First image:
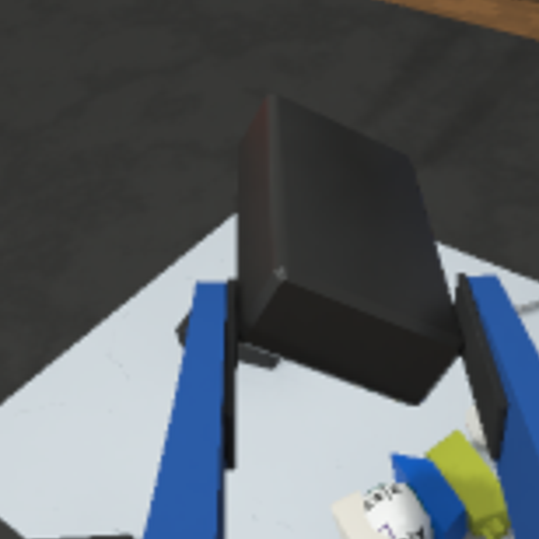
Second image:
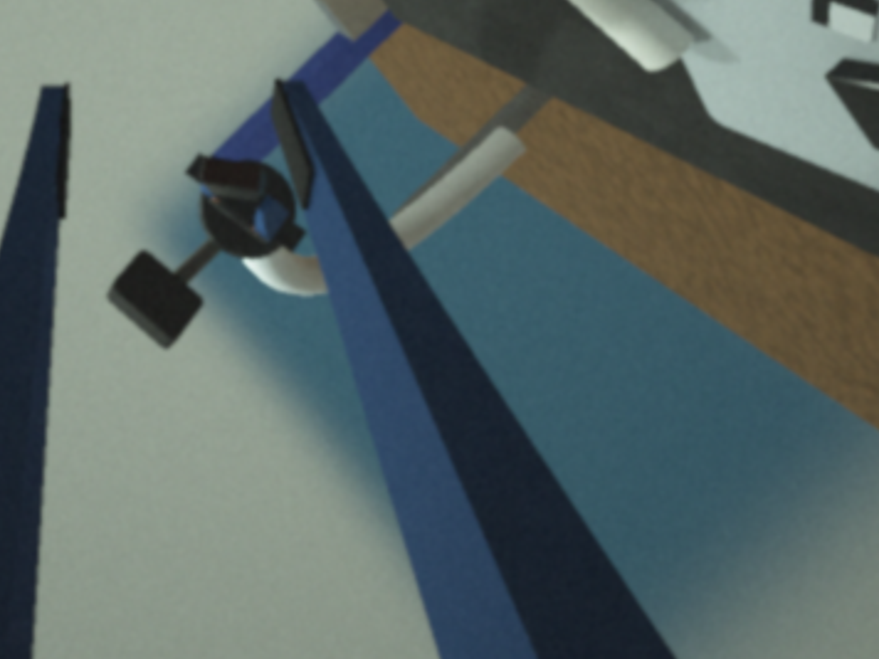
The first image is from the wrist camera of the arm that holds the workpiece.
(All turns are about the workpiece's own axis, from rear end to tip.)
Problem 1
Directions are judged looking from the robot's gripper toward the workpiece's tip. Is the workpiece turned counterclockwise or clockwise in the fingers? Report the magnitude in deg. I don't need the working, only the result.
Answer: clockwise, 28°
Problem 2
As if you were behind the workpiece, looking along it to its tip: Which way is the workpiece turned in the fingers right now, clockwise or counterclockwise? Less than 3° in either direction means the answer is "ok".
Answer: clockwise
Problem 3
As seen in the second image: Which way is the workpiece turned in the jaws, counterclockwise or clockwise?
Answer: counterclockwise
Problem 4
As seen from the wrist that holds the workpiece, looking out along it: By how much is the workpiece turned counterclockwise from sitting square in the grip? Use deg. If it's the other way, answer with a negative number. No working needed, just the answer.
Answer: -28
